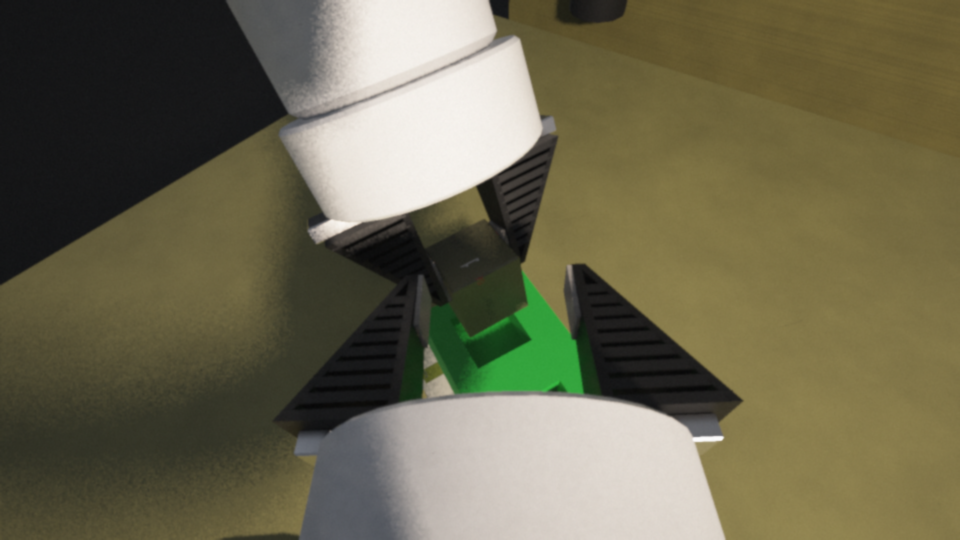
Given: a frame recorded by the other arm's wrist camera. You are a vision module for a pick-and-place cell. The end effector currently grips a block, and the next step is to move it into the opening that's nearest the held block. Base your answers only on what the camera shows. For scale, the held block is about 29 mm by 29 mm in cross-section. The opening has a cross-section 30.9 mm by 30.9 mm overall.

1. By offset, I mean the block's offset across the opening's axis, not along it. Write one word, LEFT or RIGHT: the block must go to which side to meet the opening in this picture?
RIGHT
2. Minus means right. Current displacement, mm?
2.2 mm
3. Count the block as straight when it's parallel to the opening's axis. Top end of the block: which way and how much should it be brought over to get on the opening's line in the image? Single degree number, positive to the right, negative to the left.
9°
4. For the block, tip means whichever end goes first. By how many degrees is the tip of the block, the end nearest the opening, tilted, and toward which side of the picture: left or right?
9° to the right
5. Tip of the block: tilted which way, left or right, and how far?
9° to the right
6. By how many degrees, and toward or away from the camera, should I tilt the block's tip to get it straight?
7 degrees, away from the camera.
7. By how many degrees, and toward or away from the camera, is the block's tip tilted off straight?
7 degrees, toward the camera.
